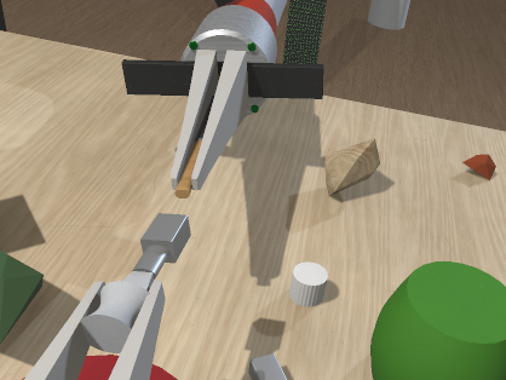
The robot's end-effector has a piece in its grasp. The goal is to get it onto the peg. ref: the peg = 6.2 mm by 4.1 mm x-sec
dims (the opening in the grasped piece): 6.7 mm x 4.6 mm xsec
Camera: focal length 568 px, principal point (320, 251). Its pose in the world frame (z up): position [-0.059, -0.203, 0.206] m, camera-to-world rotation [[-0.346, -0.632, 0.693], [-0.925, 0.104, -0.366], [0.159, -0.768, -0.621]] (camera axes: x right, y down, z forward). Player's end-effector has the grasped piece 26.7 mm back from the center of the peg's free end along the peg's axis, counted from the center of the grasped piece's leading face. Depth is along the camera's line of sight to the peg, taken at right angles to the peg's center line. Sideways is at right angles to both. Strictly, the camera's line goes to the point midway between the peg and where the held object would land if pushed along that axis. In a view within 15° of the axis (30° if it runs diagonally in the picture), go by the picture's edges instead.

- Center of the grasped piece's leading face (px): (174, 224)
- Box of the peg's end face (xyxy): [174, 189, 189, 198]
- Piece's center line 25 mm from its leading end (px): (150, 264)
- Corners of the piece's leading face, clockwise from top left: (157, 212), (187, 214), (191, 235), (162, 233)
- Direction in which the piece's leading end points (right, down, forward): [0.13, -0.58, 0.80]
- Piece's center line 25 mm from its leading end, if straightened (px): (159, 265)
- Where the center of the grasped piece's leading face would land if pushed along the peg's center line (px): (188, 188)
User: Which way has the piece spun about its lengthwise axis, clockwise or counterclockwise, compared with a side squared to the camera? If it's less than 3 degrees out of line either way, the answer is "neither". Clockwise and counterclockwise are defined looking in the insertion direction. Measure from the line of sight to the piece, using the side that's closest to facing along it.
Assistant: Counterclockwise
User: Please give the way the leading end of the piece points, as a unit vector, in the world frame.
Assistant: [0.88, -0.47, -0.03]
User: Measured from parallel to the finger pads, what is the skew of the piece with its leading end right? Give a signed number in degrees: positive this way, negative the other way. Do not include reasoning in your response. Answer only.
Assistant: 7
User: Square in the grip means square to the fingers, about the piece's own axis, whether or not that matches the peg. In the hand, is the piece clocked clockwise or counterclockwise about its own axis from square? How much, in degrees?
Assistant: 0 degrees
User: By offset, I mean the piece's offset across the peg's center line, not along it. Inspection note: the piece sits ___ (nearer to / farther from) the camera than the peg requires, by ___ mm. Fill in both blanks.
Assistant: Nearer to, 4 mm
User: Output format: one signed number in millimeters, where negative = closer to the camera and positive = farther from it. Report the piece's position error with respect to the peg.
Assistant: -4
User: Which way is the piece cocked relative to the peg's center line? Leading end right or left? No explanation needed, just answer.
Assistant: Right
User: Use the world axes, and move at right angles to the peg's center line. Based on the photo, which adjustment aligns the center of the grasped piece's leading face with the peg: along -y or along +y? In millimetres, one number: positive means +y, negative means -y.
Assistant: 2
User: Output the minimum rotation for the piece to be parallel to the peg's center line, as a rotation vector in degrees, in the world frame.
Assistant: [0, 0, 7]
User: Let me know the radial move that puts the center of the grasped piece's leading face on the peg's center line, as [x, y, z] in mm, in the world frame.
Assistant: [0.7, 2.2, -3.2]
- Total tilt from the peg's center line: 8 degrees
